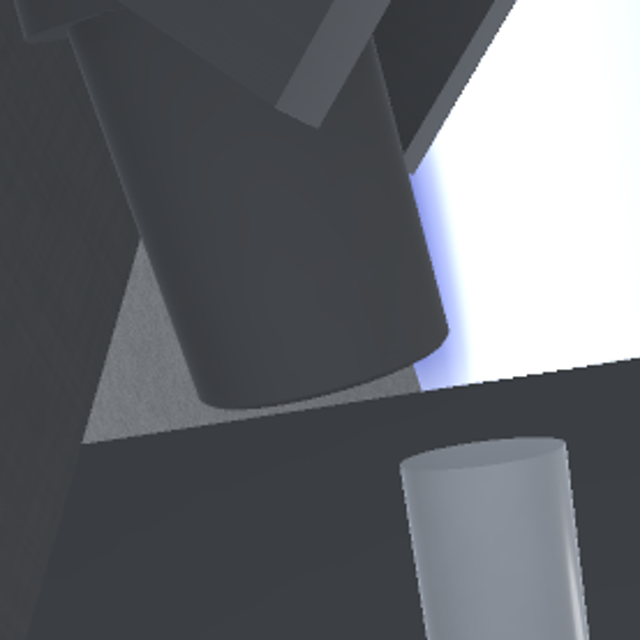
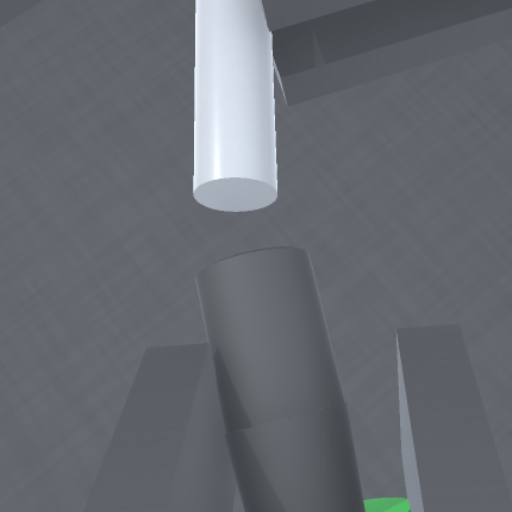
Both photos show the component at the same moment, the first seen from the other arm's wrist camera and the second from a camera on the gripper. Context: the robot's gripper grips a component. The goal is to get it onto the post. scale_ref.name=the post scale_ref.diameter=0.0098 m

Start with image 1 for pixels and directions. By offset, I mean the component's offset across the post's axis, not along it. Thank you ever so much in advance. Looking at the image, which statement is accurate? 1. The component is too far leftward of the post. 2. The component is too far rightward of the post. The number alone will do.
1
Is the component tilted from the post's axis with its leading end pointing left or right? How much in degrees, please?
right, 7.0°
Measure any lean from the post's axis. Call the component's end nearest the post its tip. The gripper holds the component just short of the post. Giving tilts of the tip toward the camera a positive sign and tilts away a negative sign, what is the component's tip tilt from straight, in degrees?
-9.0°
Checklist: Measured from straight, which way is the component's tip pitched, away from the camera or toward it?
The tip is pitched 9.0° away from the camera.
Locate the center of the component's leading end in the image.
[326, 366]
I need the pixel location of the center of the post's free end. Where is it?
[483, 453]
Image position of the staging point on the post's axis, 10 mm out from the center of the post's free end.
[458, 278]
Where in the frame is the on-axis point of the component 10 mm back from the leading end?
[271, 187]
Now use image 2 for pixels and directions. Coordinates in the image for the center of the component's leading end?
[252, 265]
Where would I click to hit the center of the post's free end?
[236, 195]
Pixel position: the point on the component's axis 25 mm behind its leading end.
[297, 465]
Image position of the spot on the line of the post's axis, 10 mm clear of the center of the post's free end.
[237, 276]
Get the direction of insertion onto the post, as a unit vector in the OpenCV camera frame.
[-0.07, -0.95, 0.32]
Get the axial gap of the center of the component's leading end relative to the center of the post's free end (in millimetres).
6.1 mm
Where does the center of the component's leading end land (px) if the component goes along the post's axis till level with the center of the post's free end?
[251, 220]
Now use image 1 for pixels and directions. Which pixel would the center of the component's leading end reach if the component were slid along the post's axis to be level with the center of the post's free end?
[344, 470]
